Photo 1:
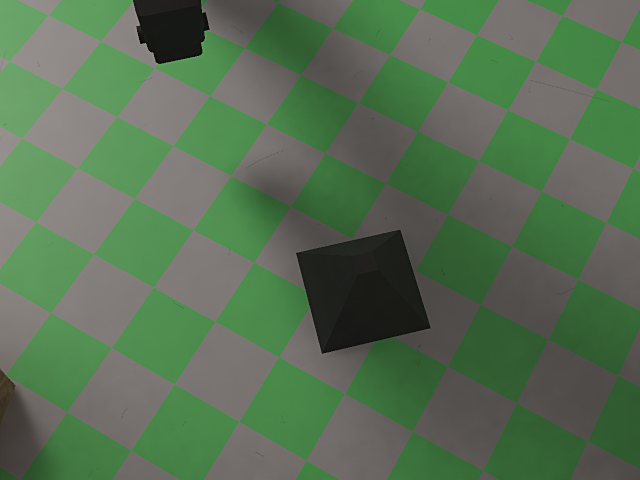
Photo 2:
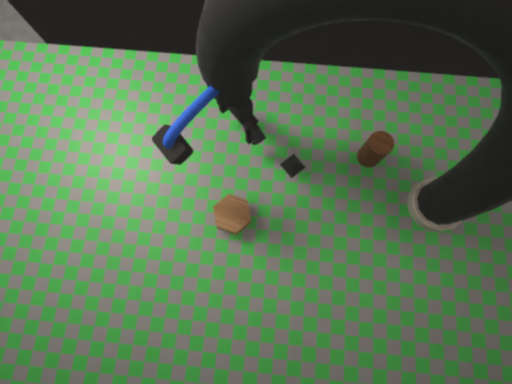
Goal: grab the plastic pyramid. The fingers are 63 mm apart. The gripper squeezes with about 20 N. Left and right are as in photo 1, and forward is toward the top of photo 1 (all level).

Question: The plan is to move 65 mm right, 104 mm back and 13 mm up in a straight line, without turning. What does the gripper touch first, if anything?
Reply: Nothing
